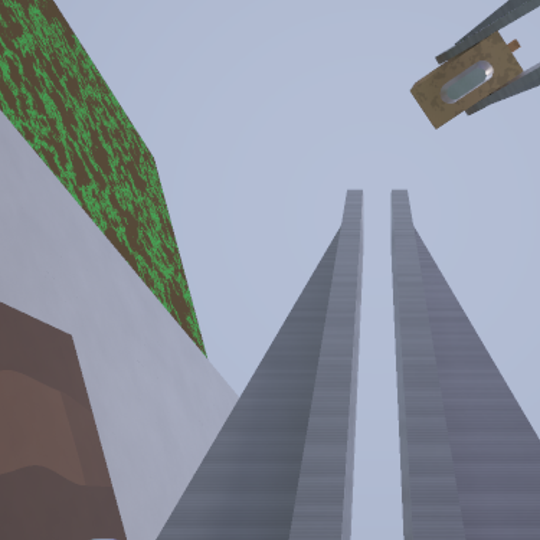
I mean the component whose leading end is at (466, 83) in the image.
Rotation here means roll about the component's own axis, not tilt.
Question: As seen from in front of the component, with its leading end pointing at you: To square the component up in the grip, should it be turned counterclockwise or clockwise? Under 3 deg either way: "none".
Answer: clockwise

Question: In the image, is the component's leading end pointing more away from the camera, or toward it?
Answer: toward
